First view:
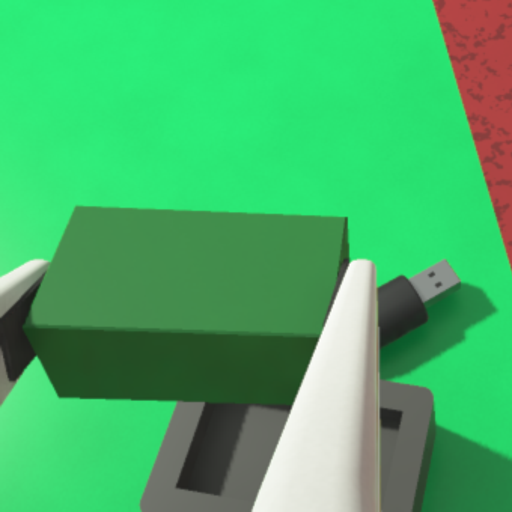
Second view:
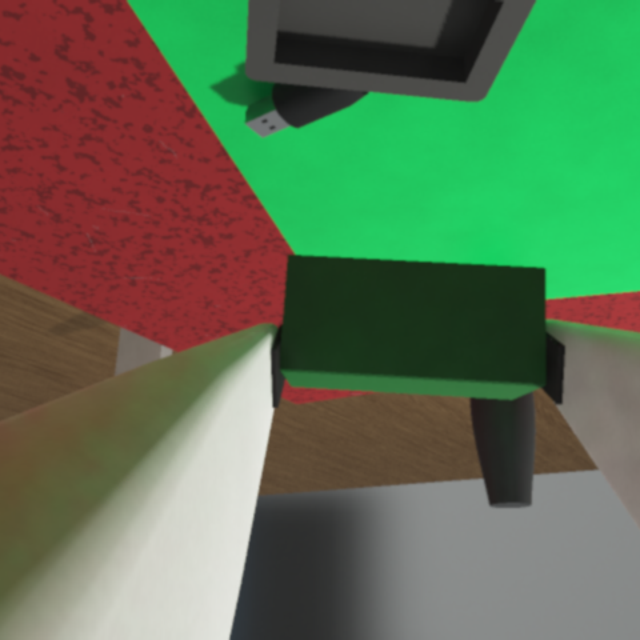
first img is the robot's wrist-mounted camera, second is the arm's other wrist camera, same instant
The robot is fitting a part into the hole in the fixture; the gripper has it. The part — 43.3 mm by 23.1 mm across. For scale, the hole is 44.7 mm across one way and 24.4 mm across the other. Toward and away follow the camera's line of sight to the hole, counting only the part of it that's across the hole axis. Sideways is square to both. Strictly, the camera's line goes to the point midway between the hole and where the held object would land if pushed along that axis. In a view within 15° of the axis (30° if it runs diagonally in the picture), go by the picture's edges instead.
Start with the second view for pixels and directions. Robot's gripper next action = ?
Swing the part's rear end 4° right and 10° toward the camera, pivoting on its leading end. Turn it 9° clockwise, as seen from its rear end. Move the part 4 mm left and 1 mm toward the camera. Then slide it straight in.
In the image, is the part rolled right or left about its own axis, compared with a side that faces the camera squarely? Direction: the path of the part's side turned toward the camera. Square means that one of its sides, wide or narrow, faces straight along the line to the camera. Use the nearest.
right
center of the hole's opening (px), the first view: (292, 448)
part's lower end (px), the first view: (214, 340)
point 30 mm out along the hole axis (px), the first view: (267, 401)
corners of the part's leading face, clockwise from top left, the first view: (103, 280), (351, 289), (337, 407), (59, 399)
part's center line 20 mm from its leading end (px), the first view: (196, 267)
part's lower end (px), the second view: (409, 278)
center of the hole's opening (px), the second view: (382, 34)
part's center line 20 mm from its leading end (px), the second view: (405, 386)
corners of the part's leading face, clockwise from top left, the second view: (287, 253), (546, 266), (514, 299), (297, 287)
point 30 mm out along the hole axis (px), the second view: (385, 152)
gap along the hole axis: 57 mm
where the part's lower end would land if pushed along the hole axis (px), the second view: (401, 36)
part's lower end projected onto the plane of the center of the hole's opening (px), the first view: (274, 445)
